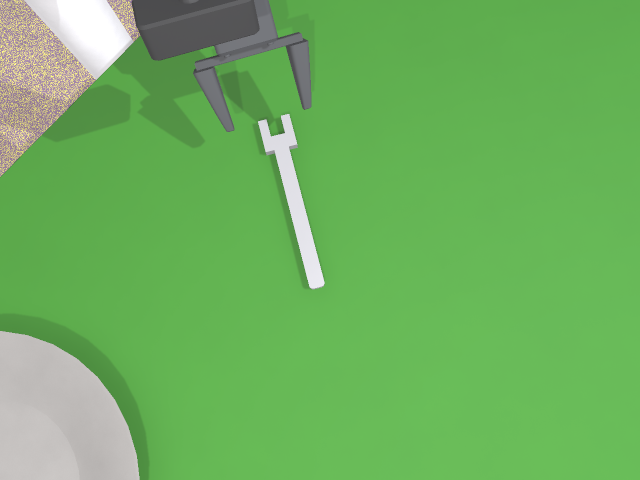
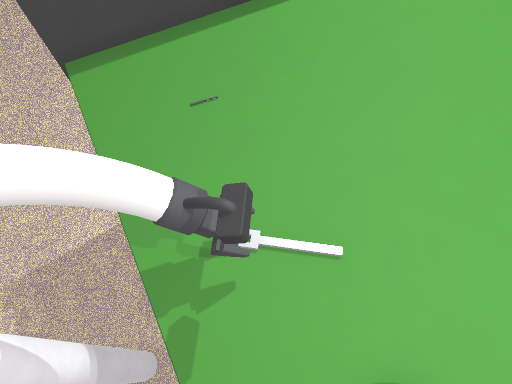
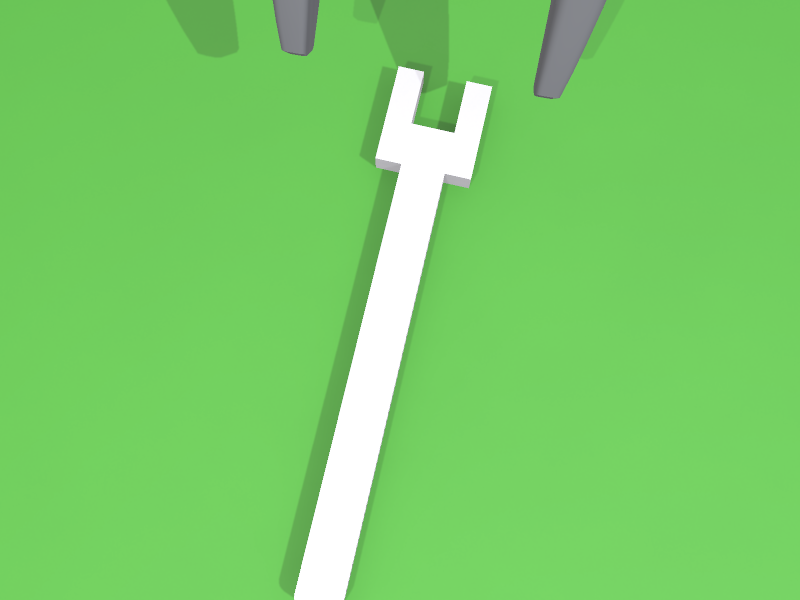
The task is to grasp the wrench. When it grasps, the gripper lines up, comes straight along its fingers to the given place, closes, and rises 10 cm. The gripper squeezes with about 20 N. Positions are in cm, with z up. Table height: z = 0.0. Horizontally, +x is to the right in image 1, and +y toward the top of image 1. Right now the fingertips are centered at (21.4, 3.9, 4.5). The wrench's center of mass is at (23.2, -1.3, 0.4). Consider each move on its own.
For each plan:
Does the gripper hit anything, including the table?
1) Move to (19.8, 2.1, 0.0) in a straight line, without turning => Yes.
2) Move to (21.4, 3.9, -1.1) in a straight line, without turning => Yes.
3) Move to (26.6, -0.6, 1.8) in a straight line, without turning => No.
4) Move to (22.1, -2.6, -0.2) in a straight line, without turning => Yes.
